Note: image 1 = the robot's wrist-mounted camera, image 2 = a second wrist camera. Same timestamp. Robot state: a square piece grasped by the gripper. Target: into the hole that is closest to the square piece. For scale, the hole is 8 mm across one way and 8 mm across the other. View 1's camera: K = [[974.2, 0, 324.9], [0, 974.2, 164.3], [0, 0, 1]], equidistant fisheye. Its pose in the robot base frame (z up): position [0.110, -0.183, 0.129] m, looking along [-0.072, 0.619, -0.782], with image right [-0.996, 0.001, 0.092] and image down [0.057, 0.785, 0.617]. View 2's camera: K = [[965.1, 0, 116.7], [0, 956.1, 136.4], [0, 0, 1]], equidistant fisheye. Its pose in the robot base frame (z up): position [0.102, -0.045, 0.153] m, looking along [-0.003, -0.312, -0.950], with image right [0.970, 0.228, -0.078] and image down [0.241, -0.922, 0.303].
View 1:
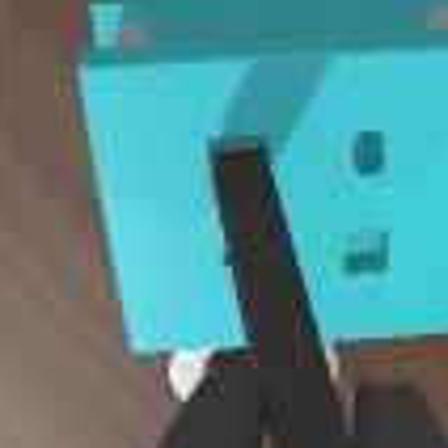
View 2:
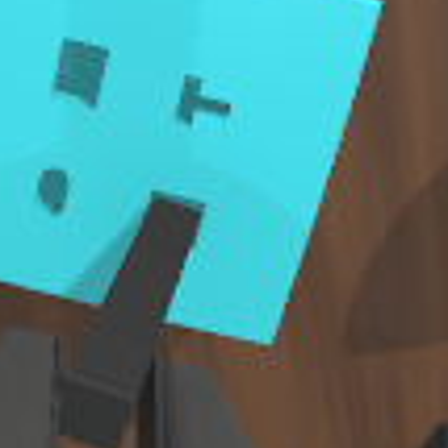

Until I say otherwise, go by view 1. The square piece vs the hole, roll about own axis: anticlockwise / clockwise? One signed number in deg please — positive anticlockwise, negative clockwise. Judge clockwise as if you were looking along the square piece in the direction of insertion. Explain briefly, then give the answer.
Across its tip, its midline runs from (213, 171) to (265, 166)
Matched to the hole, that would run from (213, 172) to (265, 165)
So it's rolled about 2° clockwise
So: -2

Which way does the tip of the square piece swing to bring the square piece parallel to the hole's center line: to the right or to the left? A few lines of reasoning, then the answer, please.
Tip at (239, 169)
30 mm back along its center line: (278, 327)
If it were straight, that would be at (246, 331)
The difference has a component of 32.7 px to the right
At about 8.69 px/mm, that's 32.7 / 8.69 = 3.8 mm
Its tail end leans asin(3.8 / 30) = 7° that way, so its tip points to the left
So: right

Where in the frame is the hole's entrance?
(239, 161)

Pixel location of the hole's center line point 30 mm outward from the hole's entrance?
(245, 320)

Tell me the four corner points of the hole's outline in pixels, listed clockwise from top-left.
(208, 139), (266, 136), (268, 181), (212, 184)

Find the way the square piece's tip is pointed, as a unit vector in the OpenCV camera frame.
[-0.22, -0.60, 0.77]

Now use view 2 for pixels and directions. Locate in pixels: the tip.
(172, 225)

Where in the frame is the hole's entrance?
(171, 222)

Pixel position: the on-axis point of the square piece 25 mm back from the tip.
(141, 297)

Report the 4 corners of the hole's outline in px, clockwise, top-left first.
(152, 191), (205, 204), (191, 252), (139, 239)

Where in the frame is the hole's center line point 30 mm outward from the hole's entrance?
(165, 318)

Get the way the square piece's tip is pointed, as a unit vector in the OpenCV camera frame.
[0.20, -0.27, 0.94]

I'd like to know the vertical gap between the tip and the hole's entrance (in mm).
1.5

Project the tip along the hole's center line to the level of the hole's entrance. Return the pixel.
(172, 221)

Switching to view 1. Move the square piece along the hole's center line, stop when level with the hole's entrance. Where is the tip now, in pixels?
(239, 162)

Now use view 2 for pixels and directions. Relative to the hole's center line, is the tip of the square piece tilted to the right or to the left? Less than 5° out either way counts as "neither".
right
